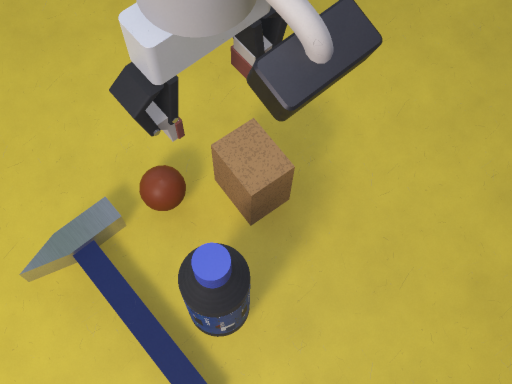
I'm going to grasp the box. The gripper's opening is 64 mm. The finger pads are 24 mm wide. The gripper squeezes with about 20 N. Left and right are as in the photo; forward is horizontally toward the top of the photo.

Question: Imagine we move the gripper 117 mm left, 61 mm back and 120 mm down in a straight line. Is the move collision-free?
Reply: Yes
